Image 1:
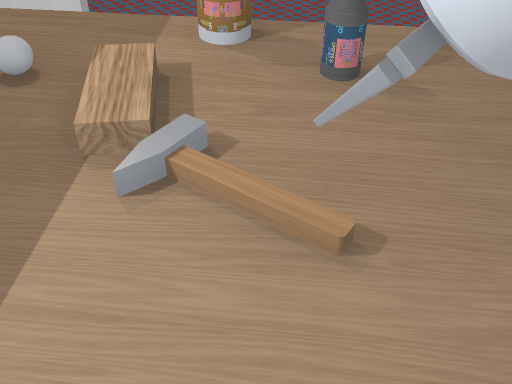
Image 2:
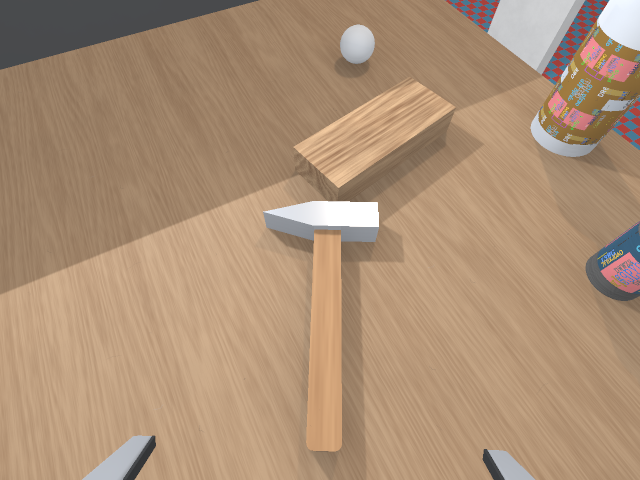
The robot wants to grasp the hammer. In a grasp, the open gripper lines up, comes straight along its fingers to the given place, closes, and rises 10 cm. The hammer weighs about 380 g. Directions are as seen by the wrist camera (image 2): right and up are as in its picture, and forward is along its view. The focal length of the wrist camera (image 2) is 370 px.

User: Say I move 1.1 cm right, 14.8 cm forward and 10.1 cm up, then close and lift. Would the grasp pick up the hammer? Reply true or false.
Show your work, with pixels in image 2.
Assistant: Open fingertips: [260, 193] and [409, 198]
Their height above the table: 5.7 cm
Way in: clear.
Between the pads: nothing. They close 5.8 cm to the side of it.
Answer: false

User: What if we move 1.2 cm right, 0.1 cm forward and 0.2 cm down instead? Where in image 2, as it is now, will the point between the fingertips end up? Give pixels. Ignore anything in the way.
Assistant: [352, 453]

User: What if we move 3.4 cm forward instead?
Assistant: [318, 402]

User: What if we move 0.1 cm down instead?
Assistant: [318, 448]

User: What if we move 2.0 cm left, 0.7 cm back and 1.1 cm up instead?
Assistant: [256, 425]
